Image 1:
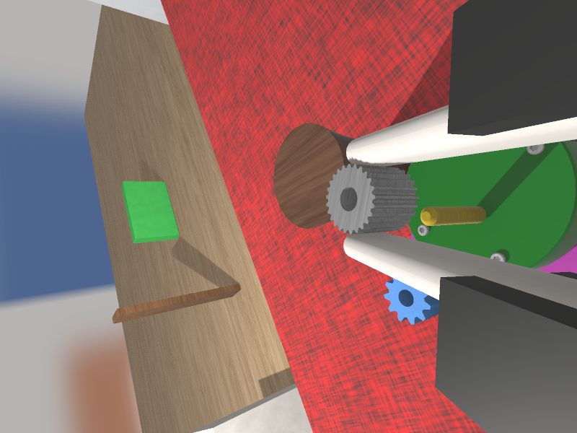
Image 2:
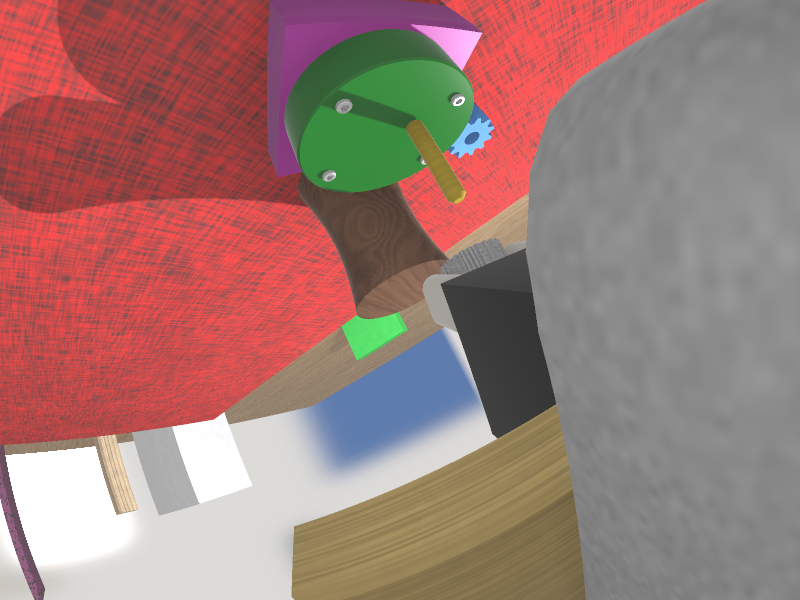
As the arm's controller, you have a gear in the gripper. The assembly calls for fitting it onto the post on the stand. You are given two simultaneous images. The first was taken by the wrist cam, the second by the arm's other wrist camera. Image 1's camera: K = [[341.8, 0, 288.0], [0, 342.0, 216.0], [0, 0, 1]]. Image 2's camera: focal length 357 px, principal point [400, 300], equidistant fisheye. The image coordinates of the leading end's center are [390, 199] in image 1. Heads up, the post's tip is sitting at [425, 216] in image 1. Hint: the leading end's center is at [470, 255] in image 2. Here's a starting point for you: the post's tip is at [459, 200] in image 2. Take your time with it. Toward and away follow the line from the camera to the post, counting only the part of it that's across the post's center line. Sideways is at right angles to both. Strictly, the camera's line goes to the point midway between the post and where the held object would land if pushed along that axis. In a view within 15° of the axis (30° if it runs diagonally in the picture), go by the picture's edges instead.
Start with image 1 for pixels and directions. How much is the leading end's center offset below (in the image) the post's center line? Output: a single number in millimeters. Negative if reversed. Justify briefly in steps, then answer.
Leading end at [390, 199], post at [425, 216]
Gap along the axis ≈ 20.0 mm
Pushed straight on, it lands at [426, 199]
Its miss has a component of 16.5 px up in the image
Scale that way ≈ 2.65 px/mm
Offset = 16.5 / 2.65 = 6.2 mm
Final answer: -6.2
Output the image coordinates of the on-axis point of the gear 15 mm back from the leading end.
[359, 199]
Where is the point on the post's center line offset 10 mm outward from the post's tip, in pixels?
[409, 217]
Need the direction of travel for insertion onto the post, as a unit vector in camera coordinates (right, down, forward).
[0.83, -0.02, 0.55]
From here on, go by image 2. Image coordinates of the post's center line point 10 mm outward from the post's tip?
[472, 224]
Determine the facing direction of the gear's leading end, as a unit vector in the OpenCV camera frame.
[-0.41, -0.89, 0.21]
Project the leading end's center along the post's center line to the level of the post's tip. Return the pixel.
[443, 205]
